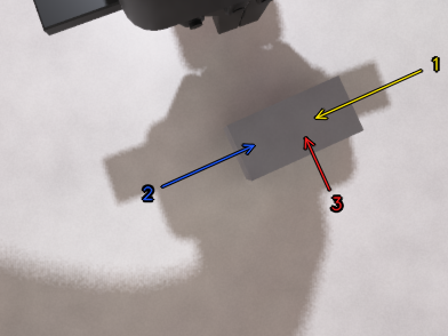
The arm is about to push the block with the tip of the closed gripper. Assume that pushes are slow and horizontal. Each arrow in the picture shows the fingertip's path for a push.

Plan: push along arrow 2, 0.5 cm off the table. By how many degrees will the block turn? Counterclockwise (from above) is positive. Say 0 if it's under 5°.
0
